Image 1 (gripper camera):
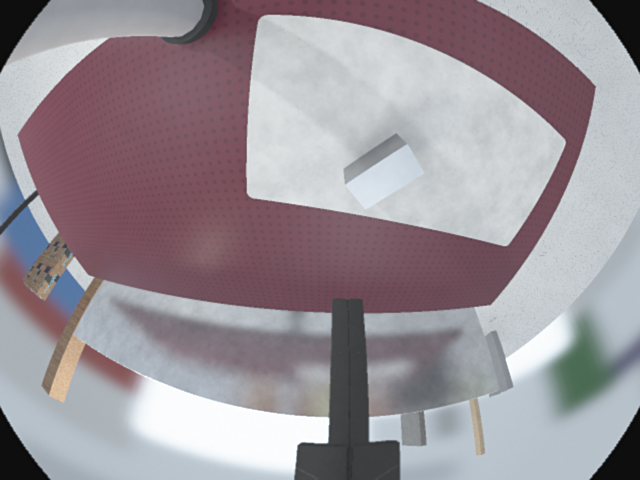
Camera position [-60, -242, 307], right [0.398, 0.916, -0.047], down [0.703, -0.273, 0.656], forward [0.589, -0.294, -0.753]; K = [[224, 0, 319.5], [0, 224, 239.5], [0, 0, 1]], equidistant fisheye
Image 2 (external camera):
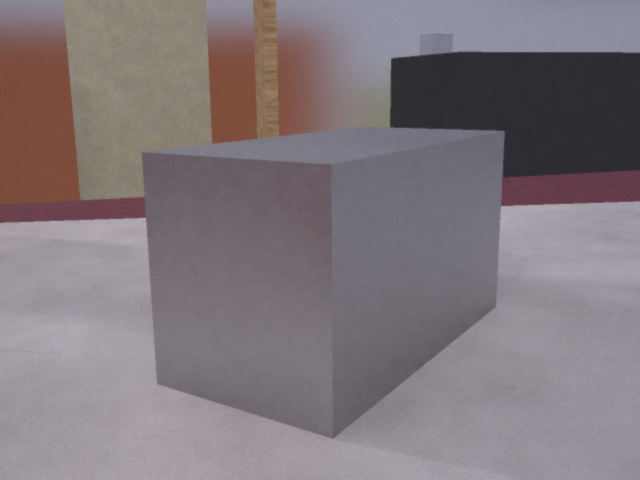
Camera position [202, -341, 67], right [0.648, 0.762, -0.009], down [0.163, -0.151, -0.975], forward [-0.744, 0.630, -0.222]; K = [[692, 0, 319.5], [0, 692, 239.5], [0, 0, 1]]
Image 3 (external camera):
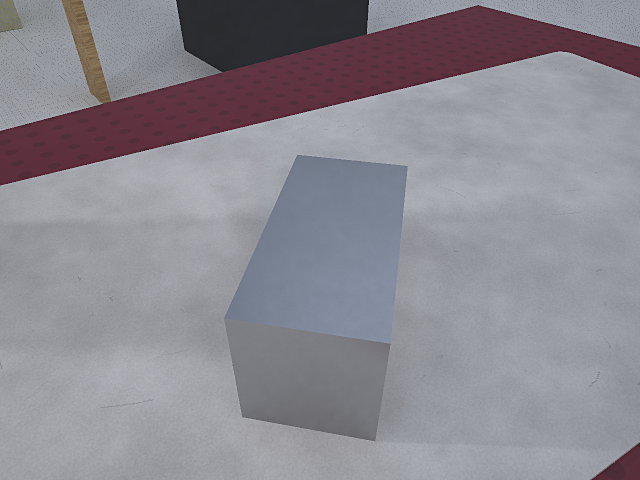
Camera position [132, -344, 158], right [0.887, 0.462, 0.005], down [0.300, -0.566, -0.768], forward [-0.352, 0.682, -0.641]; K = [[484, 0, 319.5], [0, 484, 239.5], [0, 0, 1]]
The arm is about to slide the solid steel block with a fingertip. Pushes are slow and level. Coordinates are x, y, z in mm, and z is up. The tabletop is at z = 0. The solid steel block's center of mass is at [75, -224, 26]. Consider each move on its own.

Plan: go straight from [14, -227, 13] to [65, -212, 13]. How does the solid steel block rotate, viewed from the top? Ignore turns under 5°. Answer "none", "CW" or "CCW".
CW

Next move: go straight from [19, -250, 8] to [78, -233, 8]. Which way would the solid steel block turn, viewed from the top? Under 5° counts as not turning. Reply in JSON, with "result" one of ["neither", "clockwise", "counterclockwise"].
{"result": "counterclockwise"}

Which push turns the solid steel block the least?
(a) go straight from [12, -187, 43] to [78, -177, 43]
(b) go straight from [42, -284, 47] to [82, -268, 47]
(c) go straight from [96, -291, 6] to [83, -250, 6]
(c)

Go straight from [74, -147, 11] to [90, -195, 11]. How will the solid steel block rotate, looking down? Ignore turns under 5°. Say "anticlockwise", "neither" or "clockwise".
clockwise

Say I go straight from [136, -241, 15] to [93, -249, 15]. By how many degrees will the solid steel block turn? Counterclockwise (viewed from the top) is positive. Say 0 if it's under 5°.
-19

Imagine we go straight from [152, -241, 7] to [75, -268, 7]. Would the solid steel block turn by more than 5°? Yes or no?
Yes

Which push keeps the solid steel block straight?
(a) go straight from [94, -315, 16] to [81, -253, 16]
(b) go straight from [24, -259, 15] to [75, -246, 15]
(a)

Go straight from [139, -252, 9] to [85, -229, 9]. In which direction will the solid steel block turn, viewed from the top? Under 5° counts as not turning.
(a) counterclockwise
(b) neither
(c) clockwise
c
